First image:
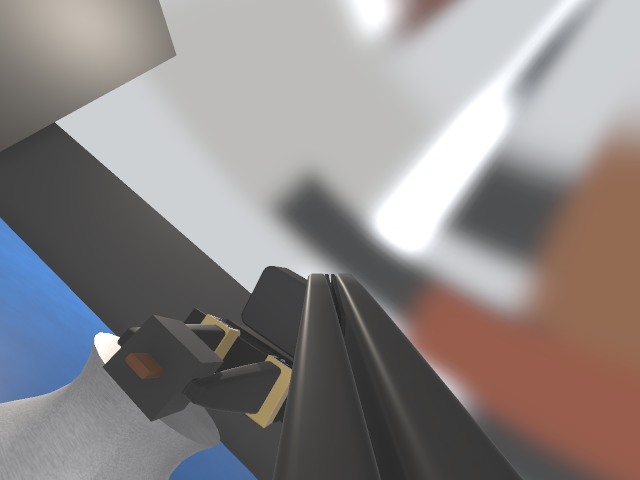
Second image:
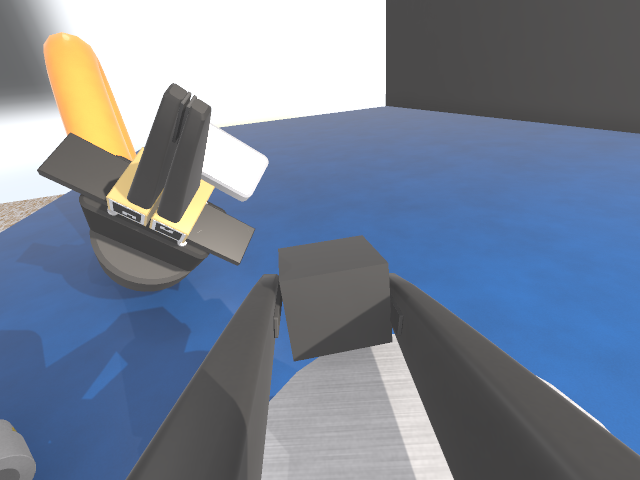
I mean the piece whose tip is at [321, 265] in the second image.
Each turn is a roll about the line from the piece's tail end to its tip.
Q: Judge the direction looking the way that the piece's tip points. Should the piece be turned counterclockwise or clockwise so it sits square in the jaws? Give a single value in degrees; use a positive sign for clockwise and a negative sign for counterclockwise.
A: +8
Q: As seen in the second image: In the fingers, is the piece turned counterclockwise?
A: Yes
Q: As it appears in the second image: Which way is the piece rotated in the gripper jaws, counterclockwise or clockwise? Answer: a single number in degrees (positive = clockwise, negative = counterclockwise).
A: -8
